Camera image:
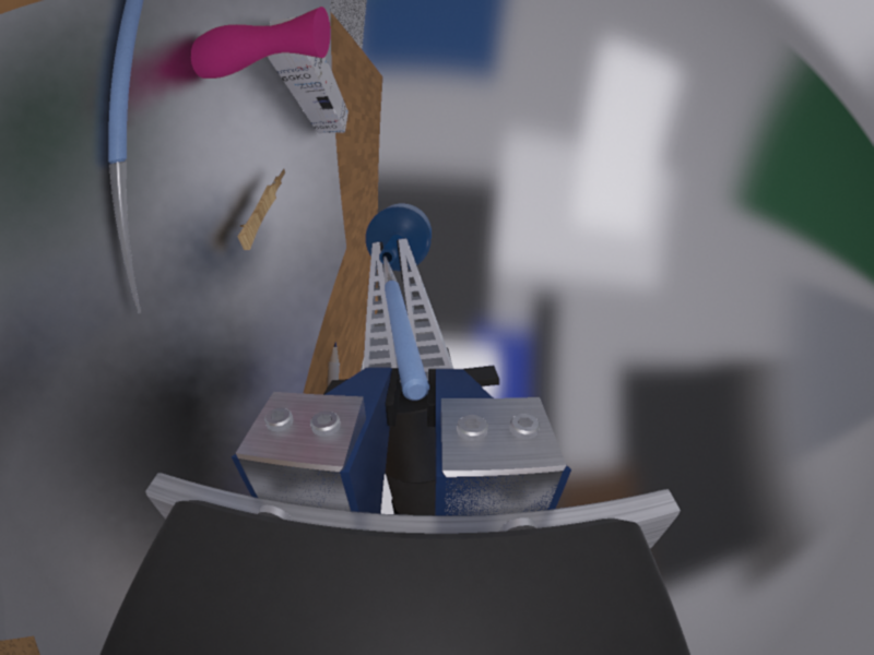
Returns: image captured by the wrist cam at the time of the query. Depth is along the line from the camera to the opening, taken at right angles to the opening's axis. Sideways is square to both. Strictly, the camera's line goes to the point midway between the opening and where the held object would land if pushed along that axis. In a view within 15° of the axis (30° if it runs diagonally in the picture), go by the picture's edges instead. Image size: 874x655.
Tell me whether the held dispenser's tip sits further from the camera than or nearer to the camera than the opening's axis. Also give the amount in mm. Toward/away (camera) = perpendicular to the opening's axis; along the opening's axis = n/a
nearer, 1 mm
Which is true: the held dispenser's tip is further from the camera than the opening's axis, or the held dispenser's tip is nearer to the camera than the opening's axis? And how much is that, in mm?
nearer, 1 mm
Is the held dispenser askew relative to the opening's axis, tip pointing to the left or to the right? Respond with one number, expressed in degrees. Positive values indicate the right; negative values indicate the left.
-10
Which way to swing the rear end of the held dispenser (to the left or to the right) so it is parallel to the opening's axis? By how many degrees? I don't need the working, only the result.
left, 10°
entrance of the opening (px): (386, 257)
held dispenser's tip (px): (385, 257)
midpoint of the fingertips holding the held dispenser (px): (414, 378)
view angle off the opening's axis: 16°
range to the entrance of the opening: 20.4 cm
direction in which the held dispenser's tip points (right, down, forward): [-0.20, -0.44, 0.88]
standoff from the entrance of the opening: 7 mm
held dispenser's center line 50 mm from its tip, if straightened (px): (368, 284)
